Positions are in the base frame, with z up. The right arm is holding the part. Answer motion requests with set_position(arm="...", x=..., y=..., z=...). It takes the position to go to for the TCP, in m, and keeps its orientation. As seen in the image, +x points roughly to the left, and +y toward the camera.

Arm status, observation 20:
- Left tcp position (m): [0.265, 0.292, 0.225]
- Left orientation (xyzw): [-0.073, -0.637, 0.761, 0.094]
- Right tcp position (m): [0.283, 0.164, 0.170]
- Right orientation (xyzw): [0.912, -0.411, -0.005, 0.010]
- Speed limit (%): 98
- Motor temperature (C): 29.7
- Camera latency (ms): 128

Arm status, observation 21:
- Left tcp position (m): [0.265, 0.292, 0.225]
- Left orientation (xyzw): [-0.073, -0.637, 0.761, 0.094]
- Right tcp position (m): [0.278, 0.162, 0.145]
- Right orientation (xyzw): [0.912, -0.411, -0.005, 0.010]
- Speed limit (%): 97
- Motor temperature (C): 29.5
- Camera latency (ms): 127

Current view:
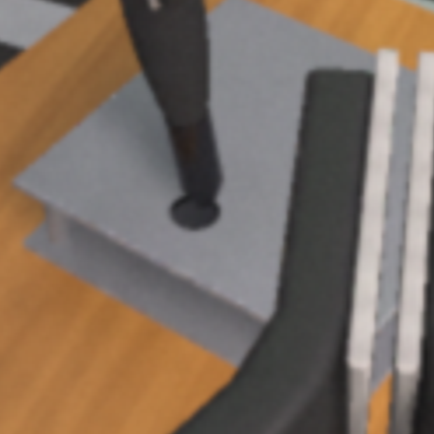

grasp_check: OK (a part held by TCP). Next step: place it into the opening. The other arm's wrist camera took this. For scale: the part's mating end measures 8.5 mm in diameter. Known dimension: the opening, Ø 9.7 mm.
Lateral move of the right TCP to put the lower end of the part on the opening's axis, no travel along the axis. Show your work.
Now at [0.278, 0.162, 0.145]
Move by [0.002, 0.002, 0.000]
x: 0.278 + 0.002 = 0.280
y: 0.162 + 0.002 = 0.164
z: 0.145 + 0.000 = 0.145
Answer: set_position(arm="right", x=0.280, y=0.164, z=0.145)
